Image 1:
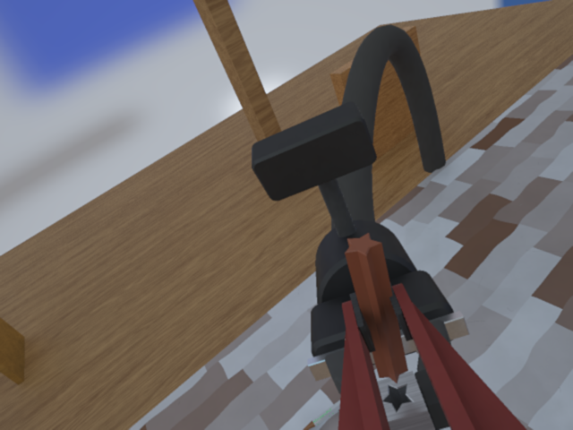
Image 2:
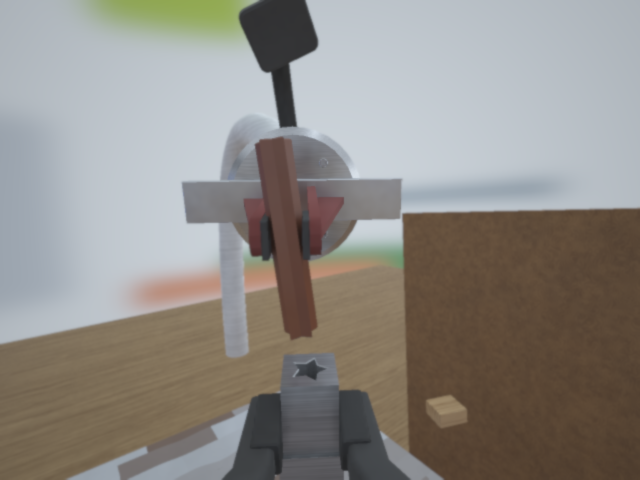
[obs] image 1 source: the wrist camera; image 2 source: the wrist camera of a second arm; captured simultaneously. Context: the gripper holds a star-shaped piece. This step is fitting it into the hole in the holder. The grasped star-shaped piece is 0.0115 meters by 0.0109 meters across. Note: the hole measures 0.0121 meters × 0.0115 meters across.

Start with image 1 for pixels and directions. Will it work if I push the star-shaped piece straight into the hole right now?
No. Tilt the star-shaped piece's rear end 6 degrees left and 4 degrees farther from the camera, pivoting on its tip. Roll it 20 degrees clockwise, as seen from its rear end. Shift the star-shaped piece 2.4 mm left. Then slide it straight in.
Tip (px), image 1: (392, 370)
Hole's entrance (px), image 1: (396, 396)
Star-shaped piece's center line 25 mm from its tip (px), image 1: (381, 327)
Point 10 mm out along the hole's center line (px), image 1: (389, 380)
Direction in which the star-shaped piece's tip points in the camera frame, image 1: [0.29, 0.82, 0.49]
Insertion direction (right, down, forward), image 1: [0.40, 0.81, 0.42]
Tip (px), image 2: (301, 333)
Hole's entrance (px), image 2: (309, 368)
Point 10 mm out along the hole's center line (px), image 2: (308, 342)
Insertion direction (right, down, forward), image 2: [0.01, 0.97, 0.22]
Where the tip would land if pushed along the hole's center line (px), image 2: (302, 370)
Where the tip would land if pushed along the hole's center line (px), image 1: (401, 393)

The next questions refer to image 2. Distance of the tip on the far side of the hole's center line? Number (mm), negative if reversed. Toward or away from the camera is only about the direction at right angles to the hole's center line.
-0.6
